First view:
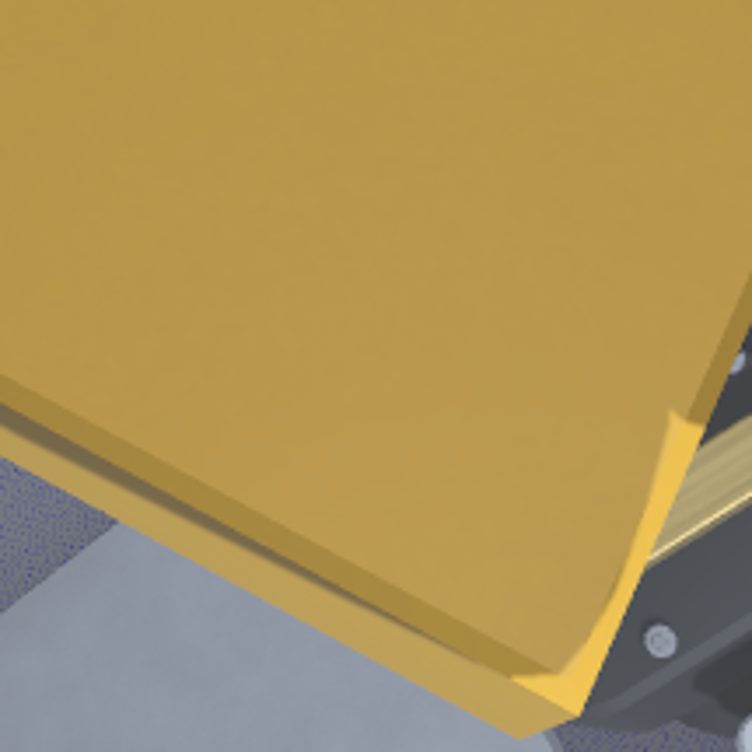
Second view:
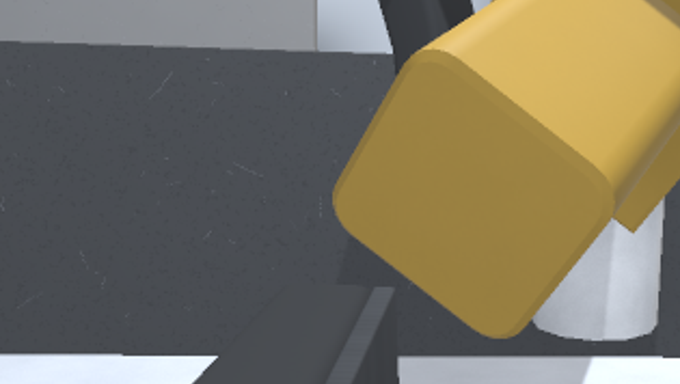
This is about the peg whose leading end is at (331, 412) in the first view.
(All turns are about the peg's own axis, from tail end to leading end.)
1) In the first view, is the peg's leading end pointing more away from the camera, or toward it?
away
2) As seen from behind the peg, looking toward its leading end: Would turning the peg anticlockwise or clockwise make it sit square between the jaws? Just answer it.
anticlockwise
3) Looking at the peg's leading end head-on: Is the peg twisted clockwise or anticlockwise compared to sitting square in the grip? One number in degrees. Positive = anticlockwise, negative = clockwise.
26
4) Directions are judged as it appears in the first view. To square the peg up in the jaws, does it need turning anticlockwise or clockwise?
anticlockwise
